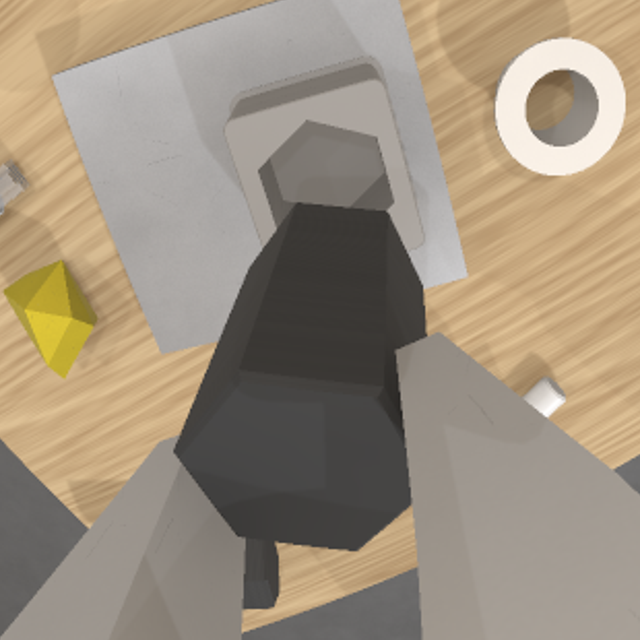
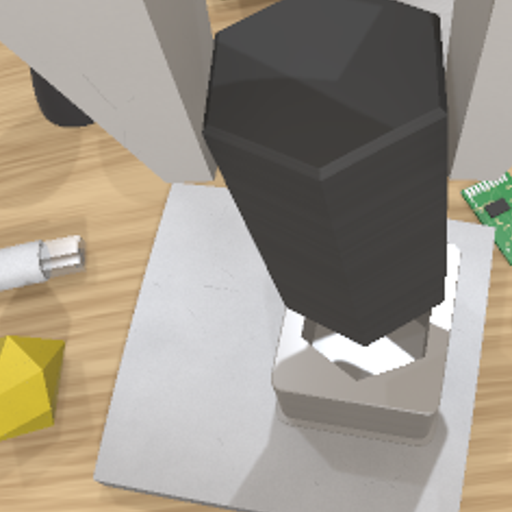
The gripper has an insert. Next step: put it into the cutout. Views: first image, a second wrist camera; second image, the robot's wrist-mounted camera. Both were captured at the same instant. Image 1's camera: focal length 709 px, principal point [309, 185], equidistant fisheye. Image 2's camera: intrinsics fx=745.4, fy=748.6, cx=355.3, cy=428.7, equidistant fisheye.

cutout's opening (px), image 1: [326, 186]
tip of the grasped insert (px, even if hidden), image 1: [336, 275]
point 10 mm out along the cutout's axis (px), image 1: [327, 197]
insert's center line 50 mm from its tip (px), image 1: [313, 412]
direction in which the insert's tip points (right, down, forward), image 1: [0.11, -0.34, 0.93]
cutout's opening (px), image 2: [368, 313]
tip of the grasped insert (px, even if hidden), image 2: [365, 264]
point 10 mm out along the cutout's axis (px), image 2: [369, 299]
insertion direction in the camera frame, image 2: [0.00, 0.23, 0.97]
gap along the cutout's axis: 44.5 mm
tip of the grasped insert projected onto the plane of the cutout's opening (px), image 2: [363, 335]
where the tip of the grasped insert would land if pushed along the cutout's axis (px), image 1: [332, 208]
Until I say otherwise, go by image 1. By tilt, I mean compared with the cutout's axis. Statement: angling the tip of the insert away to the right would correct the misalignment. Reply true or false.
false
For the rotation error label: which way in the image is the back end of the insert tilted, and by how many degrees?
Left, 6°
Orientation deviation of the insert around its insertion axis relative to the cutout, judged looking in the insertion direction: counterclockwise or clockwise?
counterclockwise
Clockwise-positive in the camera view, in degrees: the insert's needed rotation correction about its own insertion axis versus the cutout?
10°
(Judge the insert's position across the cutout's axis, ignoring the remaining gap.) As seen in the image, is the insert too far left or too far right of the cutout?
Too far right
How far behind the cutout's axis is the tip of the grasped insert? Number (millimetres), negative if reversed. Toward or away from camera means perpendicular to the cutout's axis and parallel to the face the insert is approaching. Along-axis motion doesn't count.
6.6
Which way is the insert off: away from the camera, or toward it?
away
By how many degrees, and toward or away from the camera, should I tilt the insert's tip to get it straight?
2 degrees, away from the camera.
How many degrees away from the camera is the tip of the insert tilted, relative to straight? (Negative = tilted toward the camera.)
-2°
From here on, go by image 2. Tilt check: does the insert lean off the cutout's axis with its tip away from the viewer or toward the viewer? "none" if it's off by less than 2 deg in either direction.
none
